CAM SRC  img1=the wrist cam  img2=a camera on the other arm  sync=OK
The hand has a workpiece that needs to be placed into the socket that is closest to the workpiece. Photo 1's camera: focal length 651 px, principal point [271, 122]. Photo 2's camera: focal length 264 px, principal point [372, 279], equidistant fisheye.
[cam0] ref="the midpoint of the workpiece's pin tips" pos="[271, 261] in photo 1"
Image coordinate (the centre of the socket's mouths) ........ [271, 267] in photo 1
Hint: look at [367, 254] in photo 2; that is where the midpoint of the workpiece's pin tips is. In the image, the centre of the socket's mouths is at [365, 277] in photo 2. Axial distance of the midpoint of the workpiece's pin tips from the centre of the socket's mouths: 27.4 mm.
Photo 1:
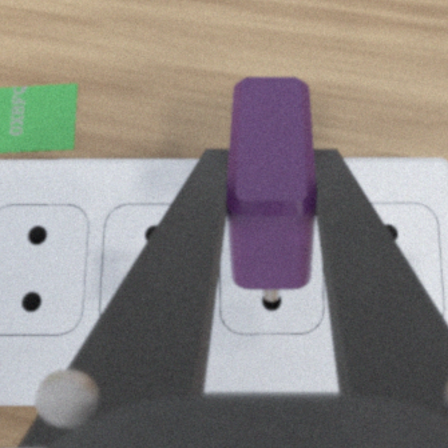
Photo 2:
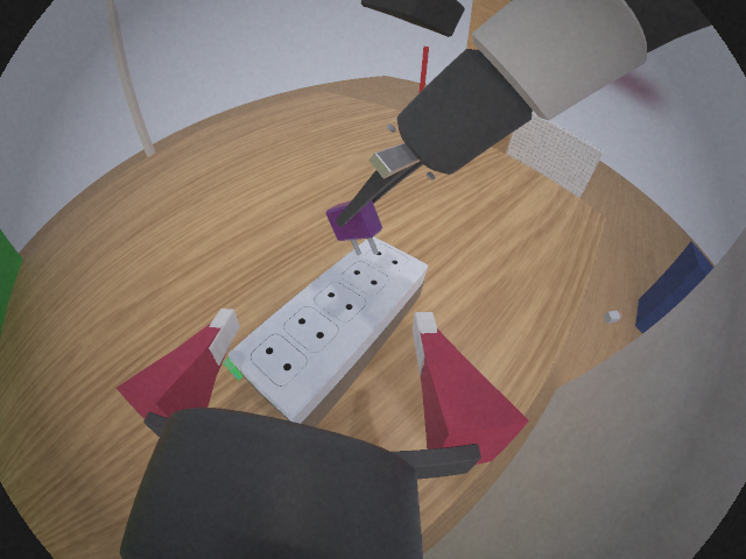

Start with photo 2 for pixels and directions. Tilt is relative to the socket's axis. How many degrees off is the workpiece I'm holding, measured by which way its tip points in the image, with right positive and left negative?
26.8°

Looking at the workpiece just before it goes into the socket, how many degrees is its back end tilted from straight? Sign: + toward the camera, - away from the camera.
-19.0°

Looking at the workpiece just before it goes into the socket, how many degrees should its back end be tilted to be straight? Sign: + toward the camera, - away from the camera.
+19.0°
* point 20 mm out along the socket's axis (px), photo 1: [271, 263]
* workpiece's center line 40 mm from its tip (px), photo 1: [271, 148]
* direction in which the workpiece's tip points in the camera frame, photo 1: [0.00, 0.74, 0.68]
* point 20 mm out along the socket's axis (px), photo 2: [367, 260]
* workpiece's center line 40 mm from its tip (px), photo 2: [348, 209]
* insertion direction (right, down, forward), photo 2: [-0.09, 0.68, 0.73]
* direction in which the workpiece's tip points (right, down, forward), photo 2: [0.35, 0.83, 0.43]
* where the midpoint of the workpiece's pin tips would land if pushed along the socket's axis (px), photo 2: [365, 277]
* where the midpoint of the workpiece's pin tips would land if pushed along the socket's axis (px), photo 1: [271, 266]
